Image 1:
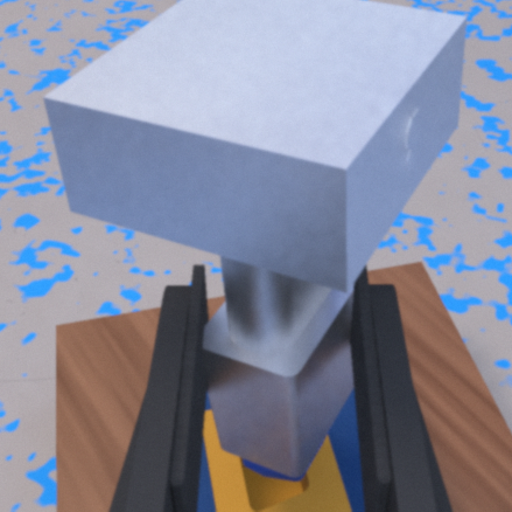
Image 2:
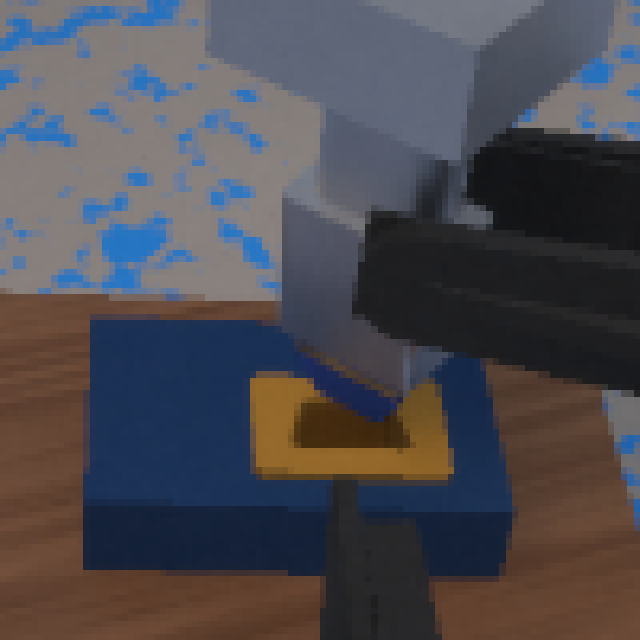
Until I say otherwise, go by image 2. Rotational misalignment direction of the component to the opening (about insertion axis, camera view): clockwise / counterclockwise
clockwise

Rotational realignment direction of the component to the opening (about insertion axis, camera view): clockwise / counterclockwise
counterclockwise

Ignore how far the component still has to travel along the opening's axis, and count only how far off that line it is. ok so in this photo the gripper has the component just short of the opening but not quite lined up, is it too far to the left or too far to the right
too far to the right

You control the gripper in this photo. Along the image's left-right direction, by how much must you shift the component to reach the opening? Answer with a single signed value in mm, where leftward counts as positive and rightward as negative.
+0.7 mm

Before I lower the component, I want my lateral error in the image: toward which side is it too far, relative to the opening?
The right.

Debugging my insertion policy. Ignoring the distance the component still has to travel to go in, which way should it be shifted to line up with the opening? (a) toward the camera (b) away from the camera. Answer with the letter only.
a

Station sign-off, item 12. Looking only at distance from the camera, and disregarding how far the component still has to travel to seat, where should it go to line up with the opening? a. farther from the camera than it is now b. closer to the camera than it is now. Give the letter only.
b

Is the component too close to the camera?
No.
